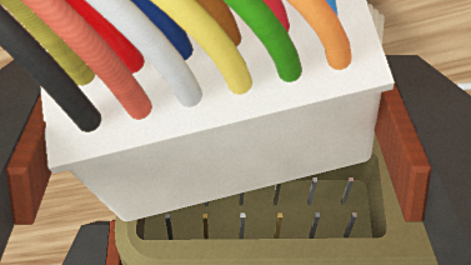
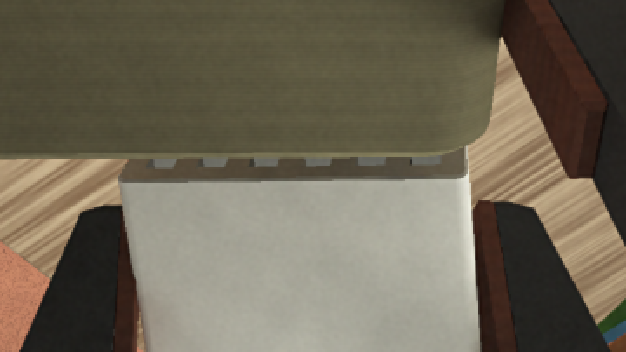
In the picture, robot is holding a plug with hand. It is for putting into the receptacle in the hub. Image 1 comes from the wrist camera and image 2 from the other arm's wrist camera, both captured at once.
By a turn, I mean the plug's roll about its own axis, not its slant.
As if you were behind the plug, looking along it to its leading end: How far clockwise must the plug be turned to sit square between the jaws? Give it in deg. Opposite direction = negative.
+12
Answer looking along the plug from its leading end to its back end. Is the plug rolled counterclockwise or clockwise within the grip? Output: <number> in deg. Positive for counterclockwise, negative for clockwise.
-12
